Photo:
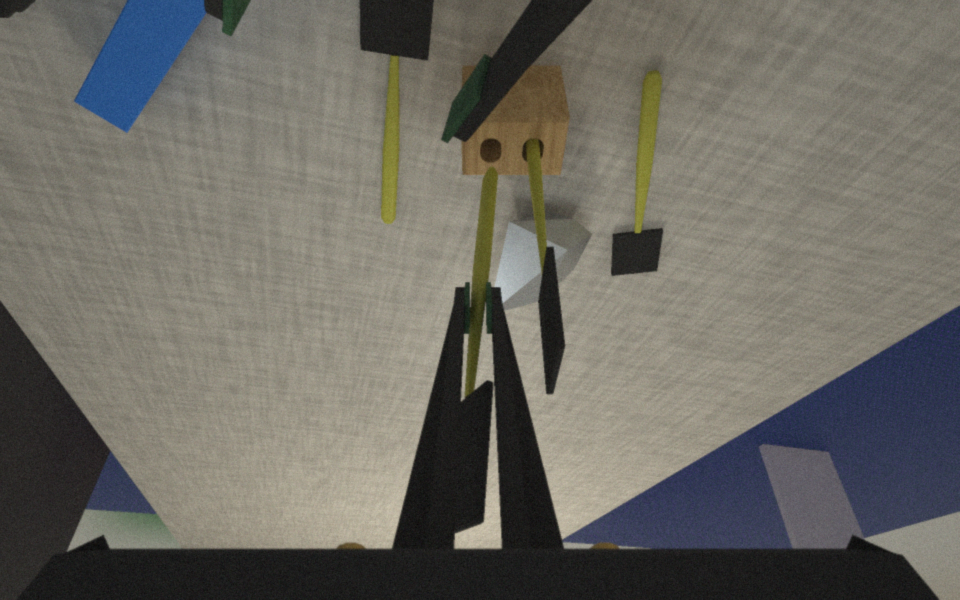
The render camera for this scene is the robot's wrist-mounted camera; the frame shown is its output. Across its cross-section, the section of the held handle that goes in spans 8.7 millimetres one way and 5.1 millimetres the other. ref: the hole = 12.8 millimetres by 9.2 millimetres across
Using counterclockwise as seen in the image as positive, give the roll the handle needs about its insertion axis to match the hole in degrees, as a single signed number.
26
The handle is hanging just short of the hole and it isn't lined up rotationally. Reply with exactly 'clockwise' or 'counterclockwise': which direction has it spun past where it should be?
clockwise
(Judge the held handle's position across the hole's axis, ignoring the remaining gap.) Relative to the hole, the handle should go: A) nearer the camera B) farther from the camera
A
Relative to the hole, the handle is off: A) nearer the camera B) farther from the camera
B
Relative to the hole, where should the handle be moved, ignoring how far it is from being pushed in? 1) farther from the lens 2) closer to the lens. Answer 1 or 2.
2
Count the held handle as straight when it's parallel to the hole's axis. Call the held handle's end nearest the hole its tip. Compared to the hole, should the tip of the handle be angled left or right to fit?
Left.
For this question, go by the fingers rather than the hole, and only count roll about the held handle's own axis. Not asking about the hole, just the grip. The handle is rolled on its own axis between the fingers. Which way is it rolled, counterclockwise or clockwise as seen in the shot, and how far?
Clockwise, 26°
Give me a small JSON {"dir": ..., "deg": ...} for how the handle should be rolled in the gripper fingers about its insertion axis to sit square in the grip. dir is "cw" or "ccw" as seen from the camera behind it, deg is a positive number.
{"dir": "ccw", "deg": 26}
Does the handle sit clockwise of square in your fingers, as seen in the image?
Yes
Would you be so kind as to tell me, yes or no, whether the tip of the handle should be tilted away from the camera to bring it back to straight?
Yes
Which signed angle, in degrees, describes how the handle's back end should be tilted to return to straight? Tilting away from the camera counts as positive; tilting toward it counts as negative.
-2°
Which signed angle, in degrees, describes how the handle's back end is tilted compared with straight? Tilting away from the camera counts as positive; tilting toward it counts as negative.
+2°
